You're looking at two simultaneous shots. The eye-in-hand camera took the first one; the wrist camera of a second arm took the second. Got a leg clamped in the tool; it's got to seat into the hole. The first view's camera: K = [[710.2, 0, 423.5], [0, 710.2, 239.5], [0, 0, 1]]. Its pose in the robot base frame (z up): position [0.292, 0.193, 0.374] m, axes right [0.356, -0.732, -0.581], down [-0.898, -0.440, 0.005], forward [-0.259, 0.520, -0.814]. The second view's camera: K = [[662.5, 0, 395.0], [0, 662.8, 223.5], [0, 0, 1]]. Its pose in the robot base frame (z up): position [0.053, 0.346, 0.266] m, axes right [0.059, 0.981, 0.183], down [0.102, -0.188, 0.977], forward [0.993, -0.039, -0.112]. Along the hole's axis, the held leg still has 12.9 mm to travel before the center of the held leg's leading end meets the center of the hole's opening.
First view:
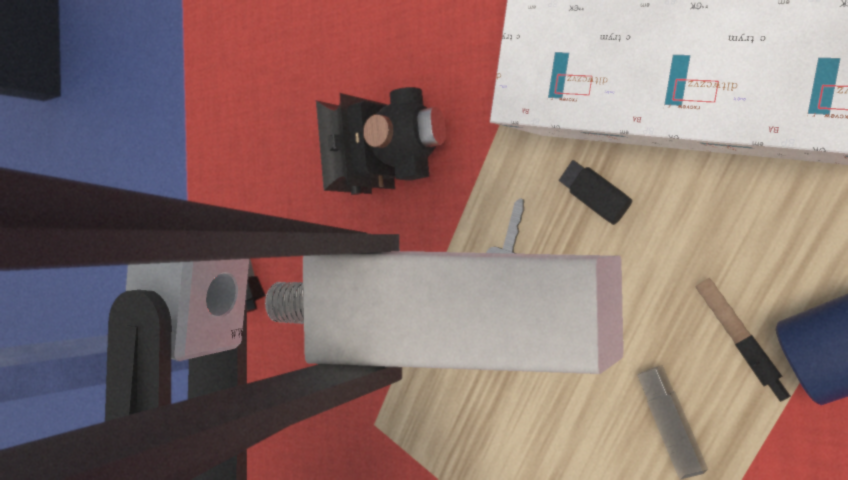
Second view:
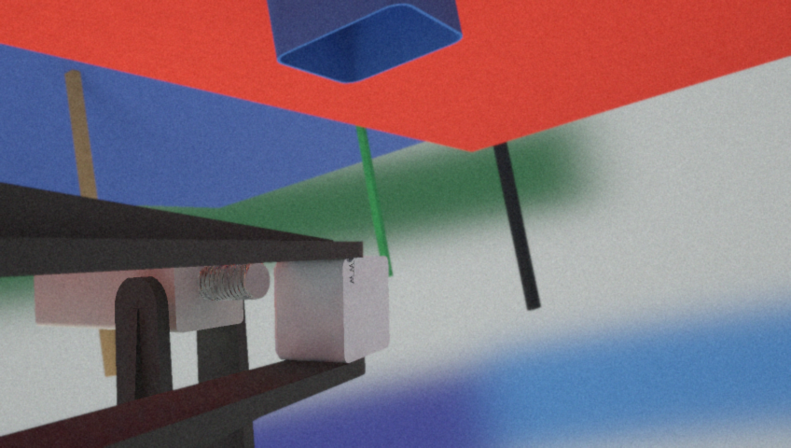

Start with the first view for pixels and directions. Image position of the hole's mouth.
(222, 295)
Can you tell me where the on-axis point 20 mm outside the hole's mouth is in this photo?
(289, 309)
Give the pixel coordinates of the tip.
(277, 302)
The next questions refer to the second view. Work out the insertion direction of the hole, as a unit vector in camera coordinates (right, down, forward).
[0.93, -0.03, -0.37]
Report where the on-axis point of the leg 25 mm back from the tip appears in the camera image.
(189, 283)
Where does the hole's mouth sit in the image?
(303, 299)
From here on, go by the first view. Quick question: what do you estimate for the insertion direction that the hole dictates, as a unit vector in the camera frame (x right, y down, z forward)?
[-0.90, -0.13, 0.42]
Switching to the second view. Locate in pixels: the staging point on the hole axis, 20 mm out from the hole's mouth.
(235, 298)
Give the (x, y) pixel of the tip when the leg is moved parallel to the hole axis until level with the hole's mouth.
(302, 280)
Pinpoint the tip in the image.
(258, 280)
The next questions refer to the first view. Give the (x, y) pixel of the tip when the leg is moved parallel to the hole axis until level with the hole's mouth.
(235, 293)
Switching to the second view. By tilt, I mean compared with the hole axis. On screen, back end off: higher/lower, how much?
Lower, 2°
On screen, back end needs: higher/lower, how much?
Higher, 2°
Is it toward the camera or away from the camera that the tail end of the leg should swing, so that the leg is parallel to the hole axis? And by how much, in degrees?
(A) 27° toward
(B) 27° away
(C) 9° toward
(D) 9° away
C
